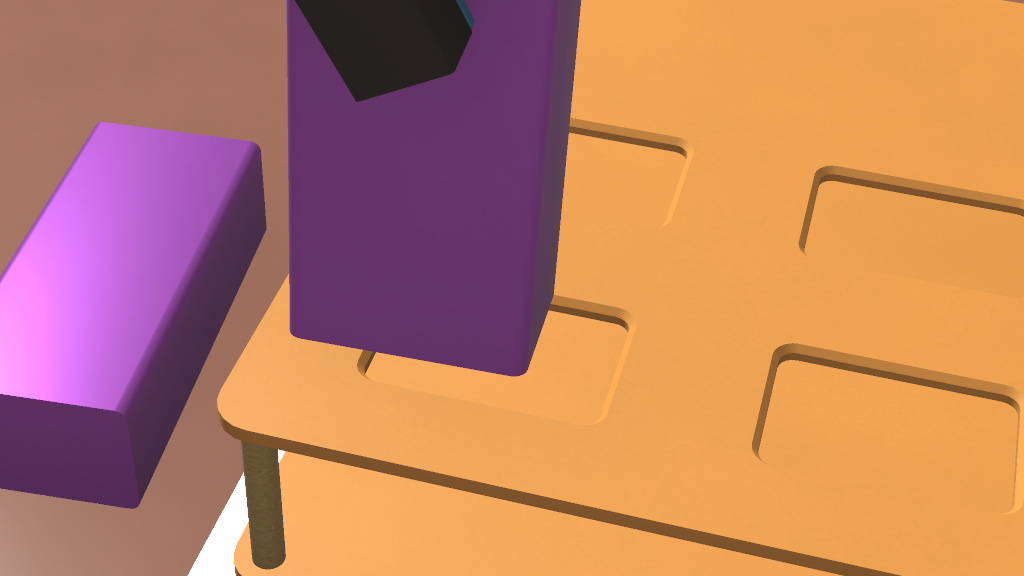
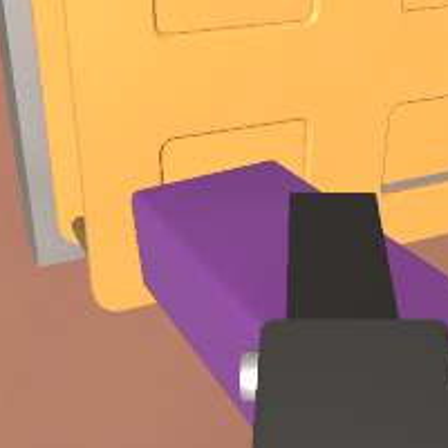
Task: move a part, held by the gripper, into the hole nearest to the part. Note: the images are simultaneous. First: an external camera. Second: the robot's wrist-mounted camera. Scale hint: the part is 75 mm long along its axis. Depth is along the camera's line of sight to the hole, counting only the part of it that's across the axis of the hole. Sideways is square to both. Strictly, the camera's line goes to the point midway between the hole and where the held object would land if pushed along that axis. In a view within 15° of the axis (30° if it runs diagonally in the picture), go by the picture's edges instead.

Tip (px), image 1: (424, 311)
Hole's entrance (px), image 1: (499, 343)
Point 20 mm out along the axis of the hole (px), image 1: (503, 233)
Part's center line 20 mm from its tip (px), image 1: (430, 187)
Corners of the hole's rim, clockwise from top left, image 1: (410, 270), (632, 315), (596, 423), (359, 372)
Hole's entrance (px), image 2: (239, 181)
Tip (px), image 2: (211, 223)
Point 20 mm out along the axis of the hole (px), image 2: (278, 221)
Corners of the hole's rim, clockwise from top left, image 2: (163, 143), (309, 120), (304, 213), (167, 242)
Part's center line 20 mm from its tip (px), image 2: (250, 260)
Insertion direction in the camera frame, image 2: [-0.46, -0.47, 0.75]
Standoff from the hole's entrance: 7.6 mm
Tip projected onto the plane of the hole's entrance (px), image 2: (198, 208)
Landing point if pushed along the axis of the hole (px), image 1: (424, 351)

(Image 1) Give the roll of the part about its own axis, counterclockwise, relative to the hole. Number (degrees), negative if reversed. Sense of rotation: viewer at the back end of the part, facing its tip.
3

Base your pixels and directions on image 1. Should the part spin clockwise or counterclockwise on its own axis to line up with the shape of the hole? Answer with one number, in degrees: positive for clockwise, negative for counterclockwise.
3

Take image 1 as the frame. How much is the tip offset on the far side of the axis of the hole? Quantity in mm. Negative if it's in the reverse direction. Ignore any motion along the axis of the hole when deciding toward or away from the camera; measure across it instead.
-2.1

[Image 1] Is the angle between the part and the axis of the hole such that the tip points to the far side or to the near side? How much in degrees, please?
6° to the near side

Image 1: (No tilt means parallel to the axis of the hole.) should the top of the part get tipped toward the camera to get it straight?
yes
